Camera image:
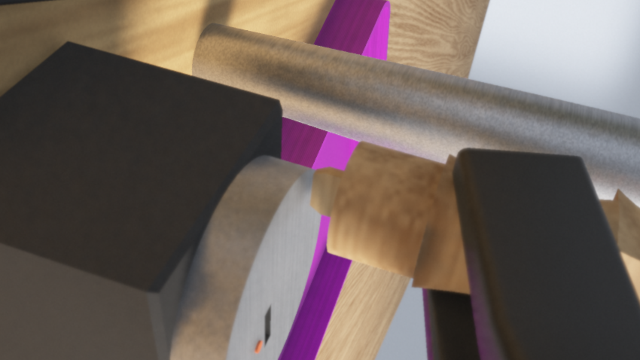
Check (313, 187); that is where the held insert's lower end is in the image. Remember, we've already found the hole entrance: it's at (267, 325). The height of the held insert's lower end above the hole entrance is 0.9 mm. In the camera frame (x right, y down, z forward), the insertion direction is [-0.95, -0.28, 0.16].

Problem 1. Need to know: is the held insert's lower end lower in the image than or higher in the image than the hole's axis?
Higher
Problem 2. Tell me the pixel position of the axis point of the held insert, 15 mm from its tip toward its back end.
(404, 214)
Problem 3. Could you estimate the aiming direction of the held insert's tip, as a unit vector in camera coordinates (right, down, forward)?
[-0.95, -0.28, 0.16]
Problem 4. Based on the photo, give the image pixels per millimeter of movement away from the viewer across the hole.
1.5
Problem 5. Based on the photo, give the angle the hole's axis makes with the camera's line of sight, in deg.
78
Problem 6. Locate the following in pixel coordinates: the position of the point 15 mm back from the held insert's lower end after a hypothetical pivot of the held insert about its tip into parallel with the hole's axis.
(404, 214)
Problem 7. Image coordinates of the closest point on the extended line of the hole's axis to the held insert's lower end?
(272, 327)
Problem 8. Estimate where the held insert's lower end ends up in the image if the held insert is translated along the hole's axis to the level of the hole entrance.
(307, 185)
